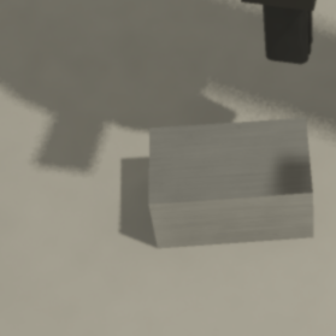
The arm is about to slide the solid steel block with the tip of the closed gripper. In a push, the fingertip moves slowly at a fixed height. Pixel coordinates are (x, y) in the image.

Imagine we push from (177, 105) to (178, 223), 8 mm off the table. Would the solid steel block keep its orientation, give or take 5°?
No.
